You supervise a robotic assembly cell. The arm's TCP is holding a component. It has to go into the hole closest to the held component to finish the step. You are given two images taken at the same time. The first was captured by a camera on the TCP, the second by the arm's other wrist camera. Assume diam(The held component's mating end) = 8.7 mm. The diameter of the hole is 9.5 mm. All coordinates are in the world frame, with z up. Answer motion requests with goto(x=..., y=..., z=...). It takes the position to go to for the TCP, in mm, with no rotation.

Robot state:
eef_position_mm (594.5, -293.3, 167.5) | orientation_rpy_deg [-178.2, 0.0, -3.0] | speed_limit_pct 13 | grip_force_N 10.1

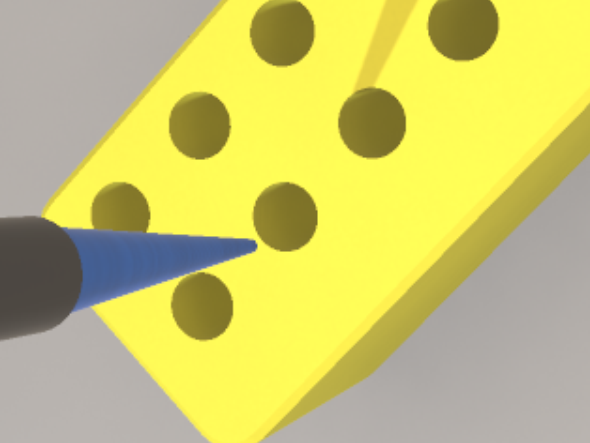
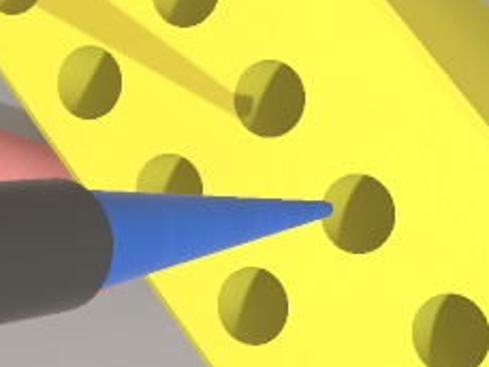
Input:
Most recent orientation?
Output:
[-178.2, 0.0, -3.0]
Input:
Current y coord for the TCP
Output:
-293.3
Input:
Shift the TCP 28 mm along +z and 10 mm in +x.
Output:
goto(x=604.5, y=-293.3, z=195.5)
